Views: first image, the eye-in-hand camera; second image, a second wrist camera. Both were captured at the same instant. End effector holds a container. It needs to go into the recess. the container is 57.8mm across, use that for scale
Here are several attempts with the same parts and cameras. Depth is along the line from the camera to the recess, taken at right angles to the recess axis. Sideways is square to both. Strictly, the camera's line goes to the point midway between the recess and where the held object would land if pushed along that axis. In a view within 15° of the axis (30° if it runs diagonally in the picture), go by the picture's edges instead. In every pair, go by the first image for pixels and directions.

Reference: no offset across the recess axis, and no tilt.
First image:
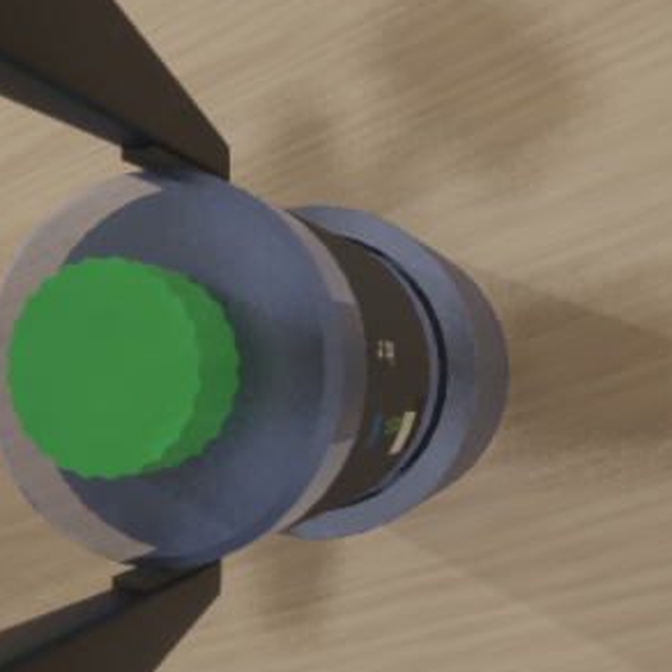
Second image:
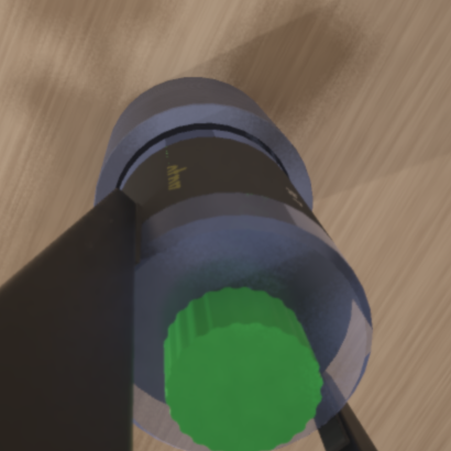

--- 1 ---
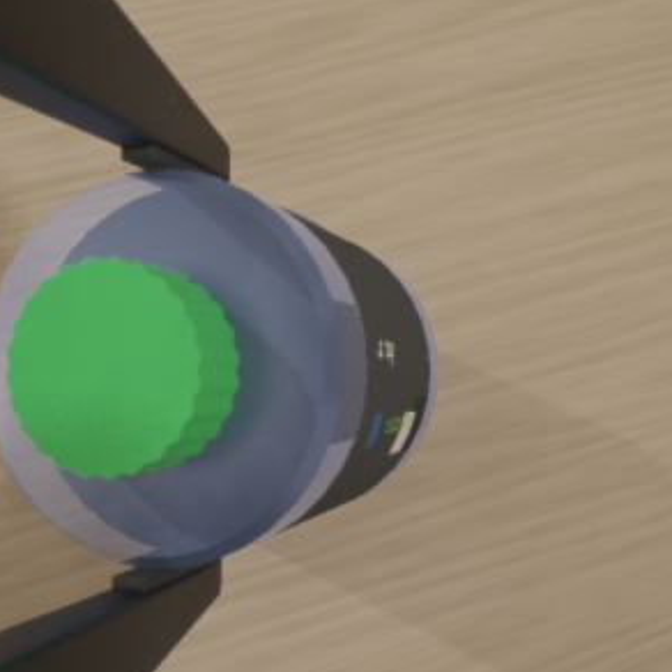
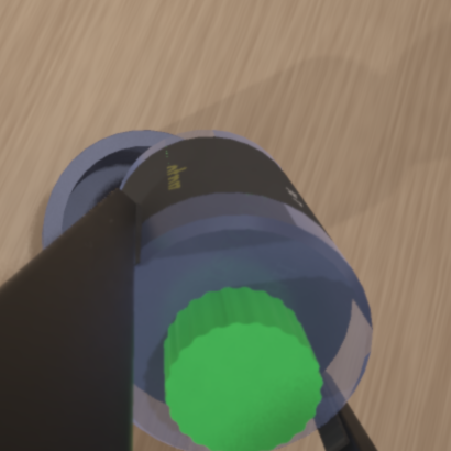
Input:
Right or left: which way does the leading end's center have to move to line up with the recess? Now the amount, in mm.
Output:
12.8 mm left
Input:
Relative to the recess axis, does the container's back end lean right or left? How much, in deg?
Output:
28 deg left
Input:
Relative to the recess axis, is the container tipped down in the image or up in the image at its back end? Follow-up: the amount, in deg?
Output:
9 deg down

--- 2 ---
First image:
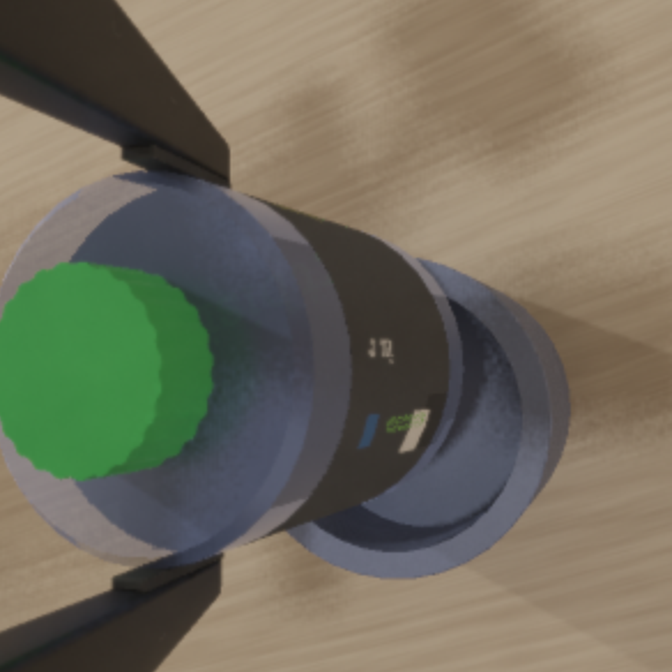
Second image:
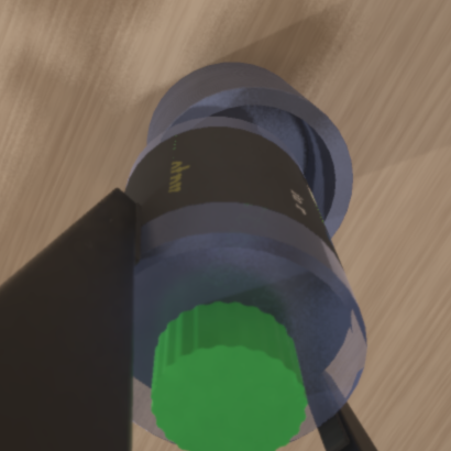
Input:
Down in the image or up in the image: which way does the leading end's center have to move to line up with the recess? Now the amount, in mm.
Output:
12.2 mm down
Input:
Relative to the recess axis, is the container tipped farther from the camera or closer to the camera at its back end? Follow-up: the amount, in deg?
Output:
7 deg farther

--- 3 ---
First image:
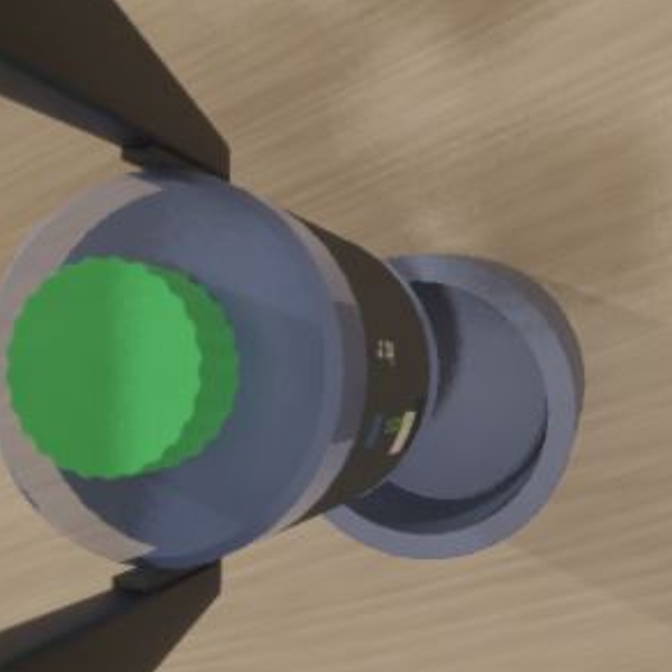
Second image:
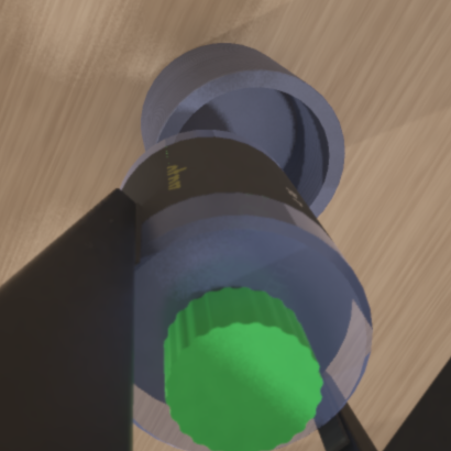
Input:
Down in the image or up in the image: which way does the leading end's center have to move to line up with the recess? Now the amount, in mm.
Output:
18.9 mm down
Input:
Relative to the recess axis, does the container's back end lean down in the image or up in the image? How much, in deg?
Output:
6 deg up

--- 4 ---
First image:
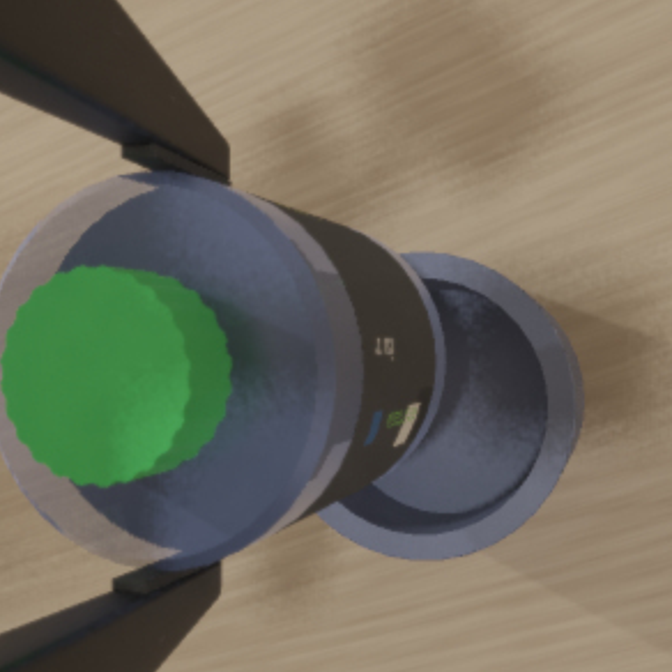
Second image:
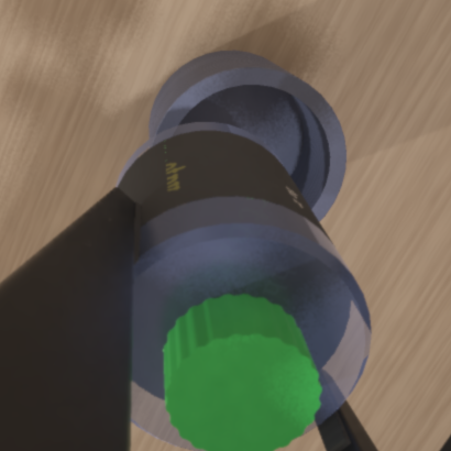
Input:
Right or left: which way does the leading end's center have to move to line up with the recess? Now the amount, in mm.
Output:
16.9 mm right
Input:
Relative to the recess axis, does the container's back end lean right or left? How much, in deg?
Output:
3 deg left
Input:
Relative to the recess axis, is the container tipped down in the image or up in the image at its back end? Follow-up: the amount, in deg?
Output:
2 deg down

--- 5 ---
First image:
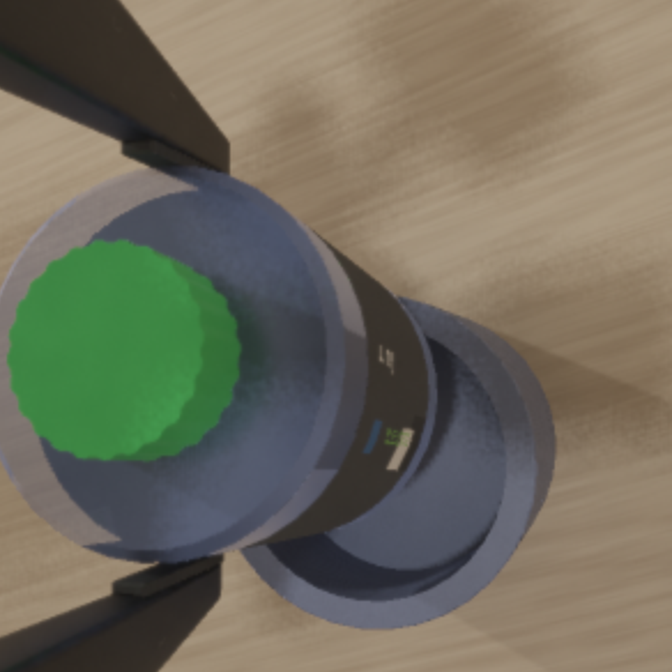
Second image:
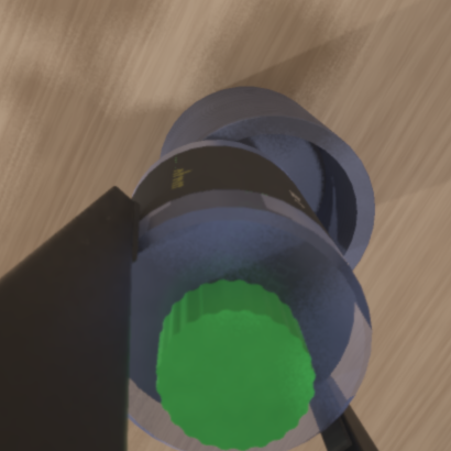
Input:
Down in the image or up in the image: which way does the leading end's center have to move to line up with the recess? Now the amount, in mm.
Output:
15.8 mm down
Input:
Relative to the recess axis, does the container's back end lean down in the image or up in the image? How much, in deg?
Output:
5 deg up
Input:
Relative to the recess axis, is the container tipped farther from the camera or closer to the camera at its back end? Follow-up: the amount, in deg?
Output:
1 deg closer
